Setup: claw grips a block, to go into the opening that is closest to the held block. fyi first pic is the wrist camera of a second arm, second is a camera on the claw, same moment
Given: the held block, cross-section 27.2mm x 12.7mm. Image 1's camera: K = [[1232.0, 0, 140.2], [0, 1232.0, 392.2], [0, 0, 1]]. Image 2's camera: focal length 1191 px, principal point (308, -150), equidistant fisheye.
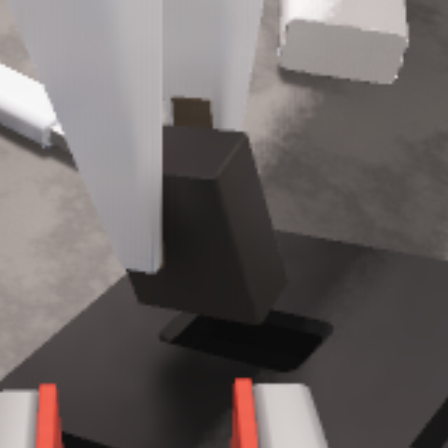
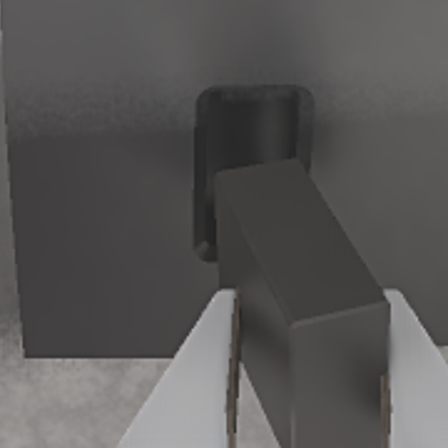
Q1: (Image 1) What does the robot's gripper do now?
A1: Swing the block's tail end 7° right and 9° farther from the camera, pivoting on its leading end. Turn it 4° clockwise, as seen from its tail end. Shift the block 4.8 mm right and 3.2 mm closer to the camera. Then guide it straight in.
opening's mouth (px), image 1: (244, 332)
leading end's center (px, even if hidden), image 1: (212, 293)
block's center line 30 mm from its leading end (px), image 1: (170, 167)
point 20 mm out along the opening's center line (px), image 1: (230, 241)
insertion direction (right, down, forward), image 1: [0.18, 0.80, 0.58]
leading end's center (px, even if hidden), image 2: (258, 240)
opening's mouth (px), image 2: (252, 178)
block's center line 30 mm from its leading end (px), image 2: (328, 372)
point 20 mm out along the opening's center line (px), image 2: (266, 258)
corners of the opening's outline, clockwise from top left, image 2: (209, 97), (302, 96), (291, 251), (205, 253)
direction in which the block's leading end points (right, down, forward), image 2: [-0.33, -0.30, 0.90]
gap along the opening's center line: 7.8 mm
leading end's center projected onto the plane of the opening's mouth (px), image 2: (253, 209)
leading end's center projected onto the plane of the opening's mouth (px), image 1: (218, 327)
